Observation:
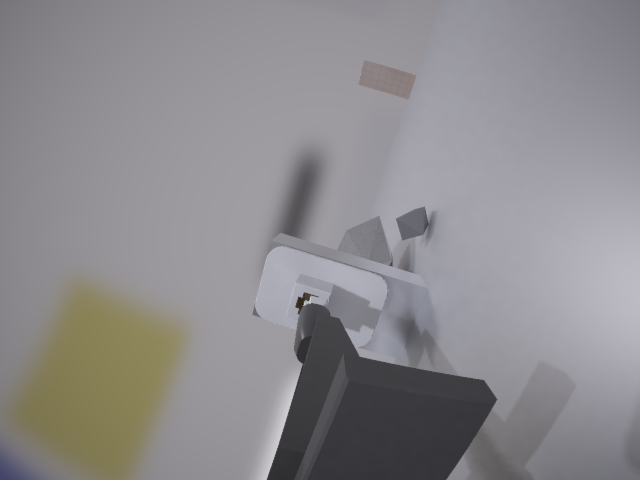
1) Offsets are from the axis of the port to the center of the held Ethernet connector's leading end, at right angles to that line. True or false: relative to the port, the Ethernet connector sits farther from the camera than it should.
False

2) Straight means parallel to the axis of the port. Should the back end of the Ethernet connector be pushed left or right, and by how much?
Left, 6°

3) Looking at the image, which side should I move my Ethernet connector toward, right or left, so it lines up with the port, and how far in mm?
Left, 3 mm

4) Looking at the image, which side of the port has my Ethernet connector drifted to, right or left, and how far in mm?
Right, 3 mm
